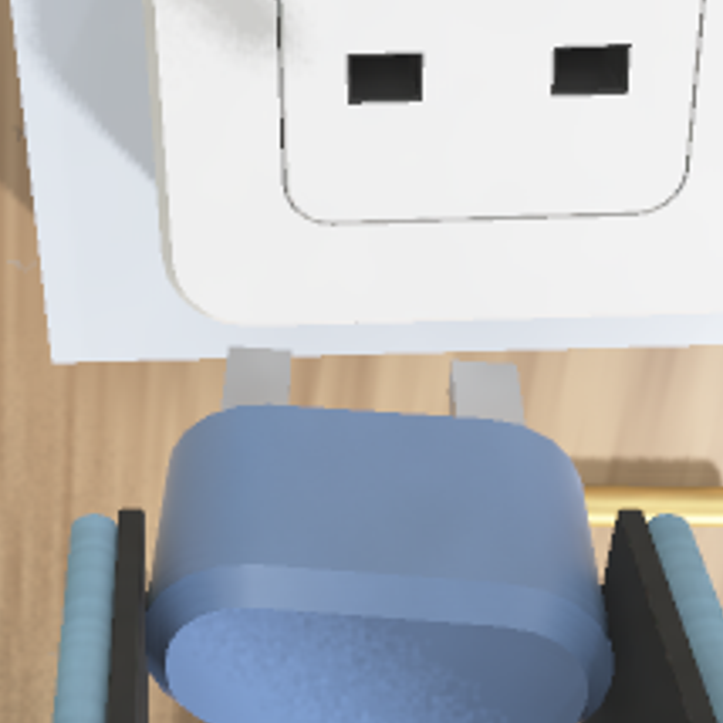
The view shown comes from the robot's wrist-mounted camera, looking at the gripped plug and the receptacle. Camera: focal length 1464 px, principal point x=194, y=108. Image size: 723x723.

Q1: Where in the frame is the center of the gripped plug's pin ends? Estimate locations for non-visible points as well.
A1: x=370, y=367

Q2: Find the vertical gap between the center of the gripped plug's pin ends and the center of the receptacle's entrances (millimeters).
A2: 23.7

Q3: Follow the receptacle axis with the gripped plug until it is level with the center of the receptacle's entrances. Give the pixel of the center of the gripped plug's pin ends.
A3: x=354, y=247

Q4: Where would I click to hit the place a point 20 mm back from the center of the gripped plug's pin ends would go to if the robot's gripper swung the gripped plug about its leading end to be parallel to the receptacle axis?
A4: x=387, y=500

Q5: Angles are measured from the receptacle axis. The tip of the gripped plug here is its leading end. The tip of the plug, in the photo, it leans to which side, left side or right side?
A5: right

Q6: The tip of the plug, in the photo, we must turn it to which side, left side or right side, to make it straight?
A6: left

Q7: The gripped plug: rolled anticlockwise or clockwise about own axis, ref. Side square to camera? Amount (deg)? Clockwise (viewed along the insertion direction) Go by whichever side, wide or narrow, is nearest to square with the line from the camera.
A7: 4 degrees clockwise

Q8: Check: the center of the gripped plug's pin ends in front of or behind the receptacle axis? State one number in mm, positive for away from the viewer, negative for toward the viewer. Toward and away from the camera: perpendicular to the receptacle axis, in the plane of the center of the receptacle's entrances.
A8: 17.5

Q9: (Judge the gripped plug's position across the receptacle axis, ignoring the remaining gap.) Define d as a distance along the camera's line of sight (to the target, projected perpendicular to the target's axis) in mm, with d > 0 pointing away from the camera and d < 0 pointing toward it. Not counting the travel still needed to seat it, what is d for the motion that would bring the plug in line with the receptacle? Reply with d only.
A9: -17.5

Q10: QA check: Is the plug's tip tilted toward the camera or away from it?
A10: The tip is tilted 4° toward the camera.

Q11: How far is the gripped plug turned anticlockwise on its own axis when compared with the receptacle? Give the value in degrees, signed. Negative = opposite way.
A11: -4
